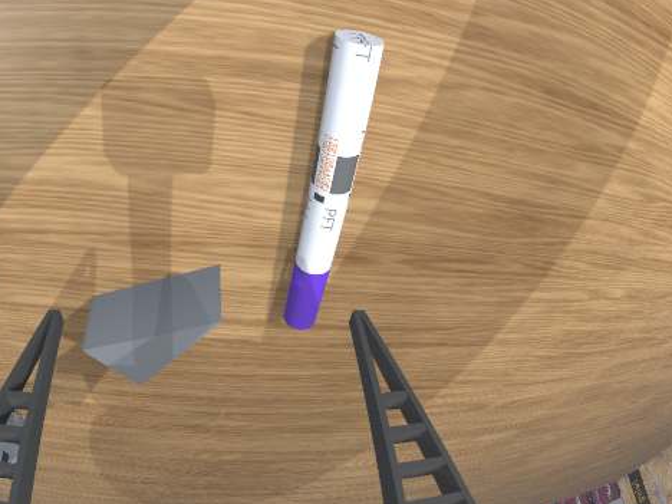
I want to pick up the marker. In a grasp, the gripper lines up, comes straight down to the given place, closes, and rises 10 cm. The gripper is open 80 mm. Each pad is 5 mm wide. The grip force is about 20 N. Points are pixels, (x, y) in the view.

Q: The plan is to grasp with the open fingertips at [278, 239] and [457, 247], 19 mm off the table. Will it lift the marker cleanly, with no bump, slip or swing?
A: No.
